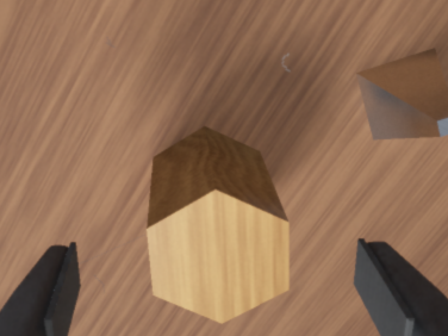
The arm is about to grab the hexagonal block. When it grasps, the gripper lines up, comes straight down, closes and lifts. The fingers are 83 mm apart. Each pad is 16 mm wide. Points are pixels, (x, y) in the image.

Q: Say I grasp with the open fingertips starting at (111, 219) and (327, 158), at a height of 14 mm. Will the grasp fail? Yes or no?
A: No
